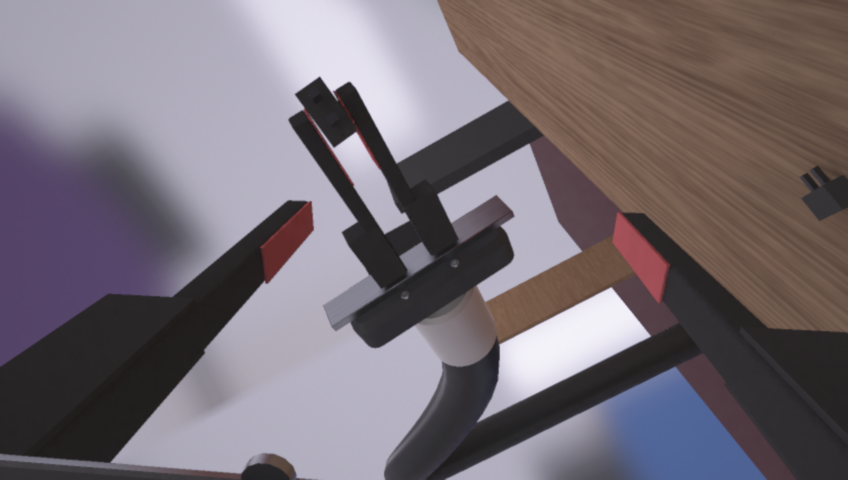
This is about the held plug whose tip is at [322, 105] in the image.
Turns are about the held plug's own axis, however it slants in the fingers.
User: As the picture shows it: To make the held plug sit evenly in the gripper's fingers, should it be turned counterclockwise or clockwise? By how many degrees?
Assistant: clockwise, 3.8°
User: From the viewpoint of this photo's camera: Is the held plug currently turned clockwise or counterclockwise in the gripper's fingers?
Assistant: counterclockwise
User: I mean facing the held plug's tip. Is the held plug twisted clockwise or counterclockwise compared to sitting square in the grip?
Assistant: counterclockwise
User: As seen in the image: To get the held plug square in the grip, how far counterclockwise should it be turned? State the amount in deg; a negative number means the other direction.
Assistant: -3.8
